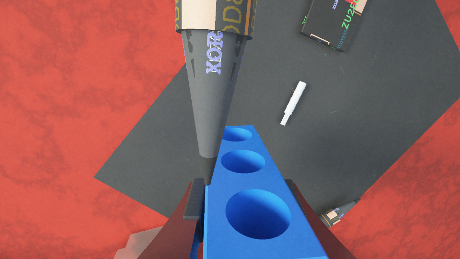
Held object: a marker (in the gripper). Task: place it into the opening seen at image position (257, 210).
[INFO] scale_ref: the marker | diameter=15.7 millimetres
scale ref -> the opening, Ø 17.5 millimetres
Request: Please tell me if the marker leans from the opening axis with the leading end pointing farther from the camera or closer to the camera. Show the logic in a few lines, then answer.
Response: Leading end at [207, 183]
30 mm back along its center line: [213, 66]
If it were straight, that would be at [201, 66]
The difference has a component of 1.2 px farther from the camera
At about 0.71 px/mm, that's 1.2 / 0.71 = 1.7 mm
Its rear end leans asin(1.7 / 30) = 3° that way, so its leading end points closer to the camera
Answer: Closer
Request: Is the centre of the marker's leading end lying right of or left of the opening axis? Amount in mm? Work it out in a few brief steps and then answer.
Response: Leading end at [207, 183], opening at [257, 210]
Gap along the axis ≈ 7.0 mm
Pushed straight in, it lands at [208, 204]
Its miss has a component of 49.0 px left
Scale that way ≈ 3.61 px/mm
Offset = 49.0 / 3.61 = 13.6 mm
Answer: 13.6 mm left
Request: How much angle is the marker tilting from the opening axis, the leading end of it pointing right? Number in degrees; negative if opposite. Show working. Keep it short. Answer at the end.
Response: Leading end at [207, 183]
30 mm back along its center line: [213, 66]
If it were straight, that would be at [201, 66]
The difference has a component of 10.8 px right
At about 4.68 px/mm, that's 10.8 / 4.68 = 2.3 mm
Its rear end leans asin(2.3 / 30) = 4° that way, so its leading end points left
Answer: -4
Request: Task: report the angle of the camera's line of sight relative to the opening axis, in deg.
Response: 45
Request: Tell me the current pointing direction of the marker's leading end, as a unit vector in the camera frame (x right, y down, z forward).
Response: [-0.08, 0.94, 0.33]
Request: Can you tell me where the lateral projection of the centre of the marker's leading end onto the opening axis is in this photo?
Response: [259, 189]
